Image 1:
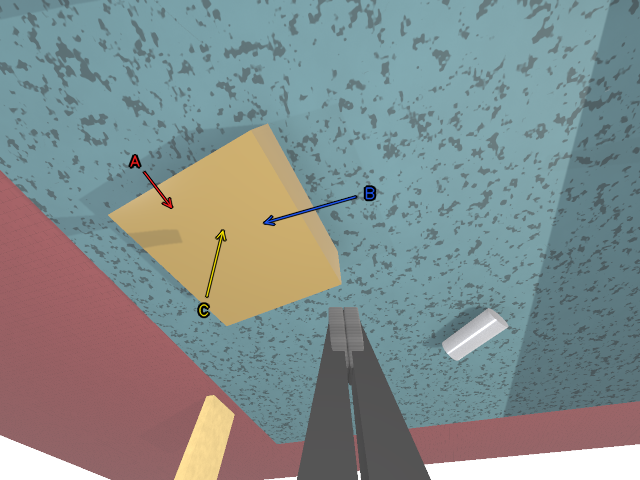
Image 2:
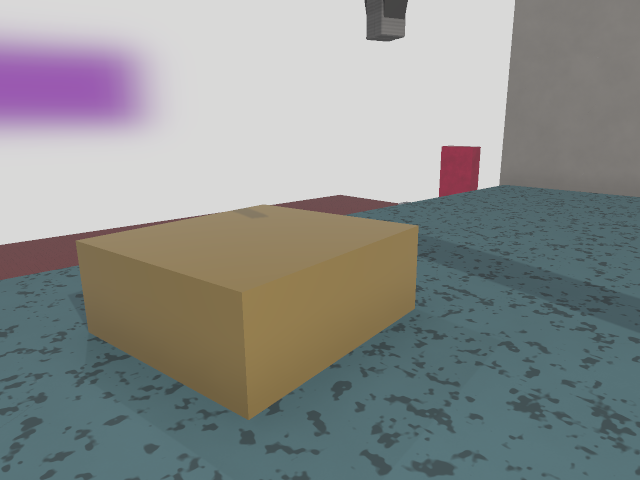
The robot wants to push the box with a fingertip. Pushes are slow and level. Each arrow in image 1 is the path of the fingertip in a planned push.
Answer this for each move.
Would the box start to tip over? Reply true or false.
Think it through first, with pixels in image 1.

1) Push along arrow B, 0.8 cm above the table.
Center of mass: [244, 236]
Path: [355, 196] to [265, 222]
The push is 0.8 cm up, and the edge of the base is 8.1 cm past the center of mass.
Tipping takes table friction over about 10.1, and most tables have less.
Answer: false
